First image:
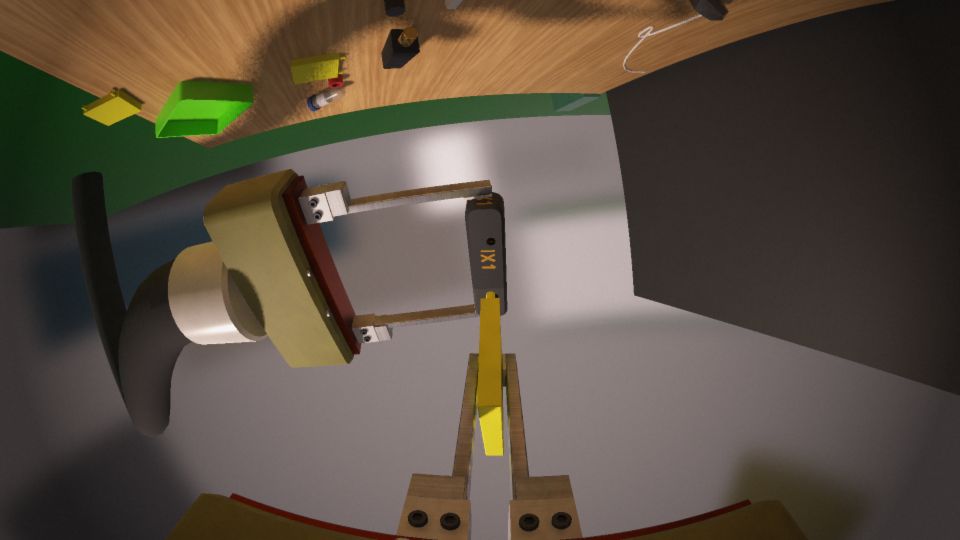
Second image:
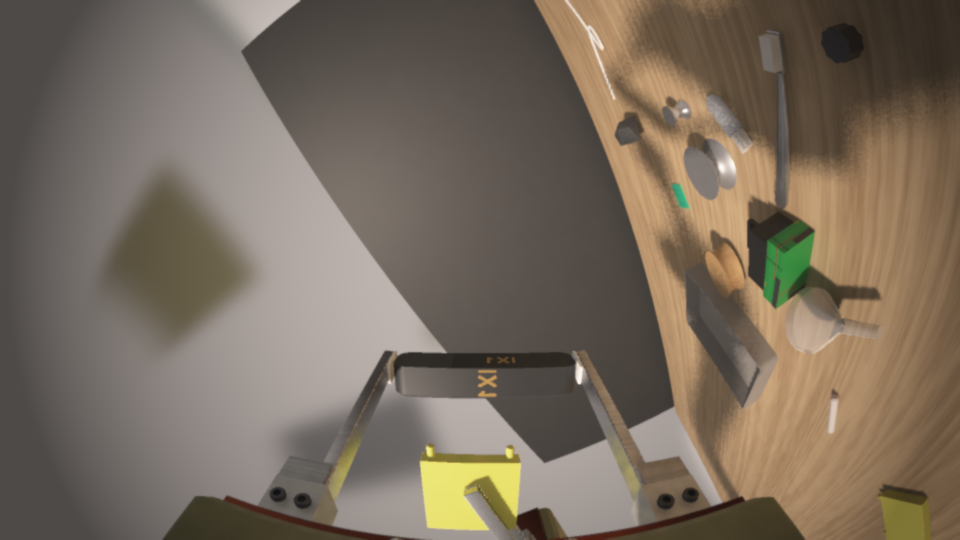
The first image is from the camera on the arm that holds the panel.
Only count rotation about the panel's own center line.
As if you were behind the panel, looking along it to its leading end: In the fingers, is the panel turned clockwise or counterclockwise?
counterclockwise
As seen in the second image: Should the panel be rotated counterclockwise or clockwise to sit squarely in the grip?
counterclockwise
